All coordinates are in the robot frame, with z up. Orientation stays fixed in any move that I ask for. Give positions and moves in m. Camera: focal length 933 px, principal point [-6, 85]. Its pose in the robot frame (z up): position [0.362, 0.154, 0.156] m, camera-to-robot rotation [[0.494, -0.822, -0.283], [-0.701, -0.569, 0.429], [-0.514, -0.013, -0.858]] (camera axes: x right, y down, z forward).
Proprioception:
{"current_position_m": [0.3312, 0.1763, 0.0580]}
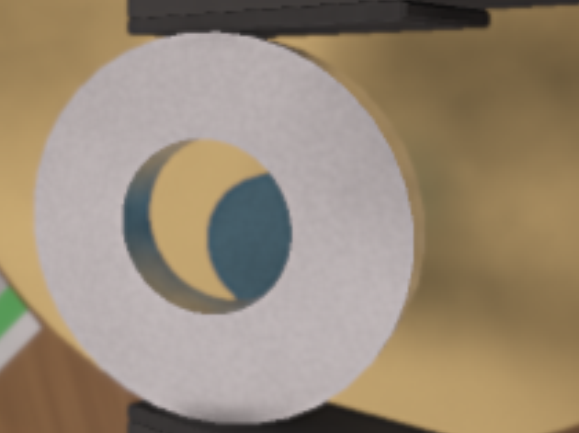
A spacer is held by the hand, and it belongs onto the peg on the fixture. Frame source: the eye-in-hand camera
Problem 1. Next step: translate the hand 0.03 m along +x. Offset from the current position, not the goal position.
[0.0300, 0.0000, 0.0000]
